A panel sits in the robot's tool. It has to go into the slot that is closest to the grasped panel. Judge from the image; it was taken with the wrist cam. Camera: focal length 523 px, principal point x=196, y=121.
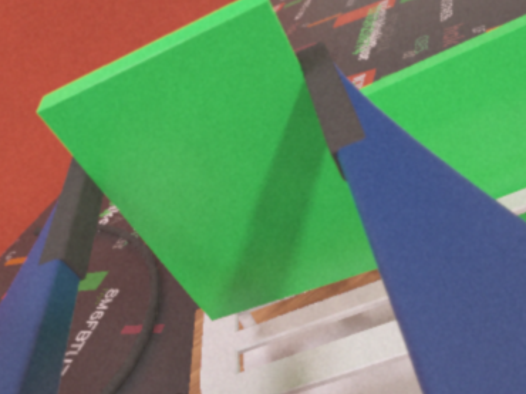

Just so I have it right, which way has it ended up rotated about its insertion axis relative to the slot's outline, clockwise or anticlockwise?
Clockwise
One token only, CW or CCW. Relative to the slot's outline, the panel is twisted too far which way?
CW
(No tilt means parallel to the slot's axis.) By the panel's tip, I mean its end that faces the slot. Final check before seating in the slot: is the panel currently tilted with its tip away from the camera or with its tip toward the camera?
It is tilted with its tip 12° away from the camera.
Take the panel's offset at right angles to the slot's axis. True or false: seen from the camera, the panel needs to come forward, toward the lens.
True
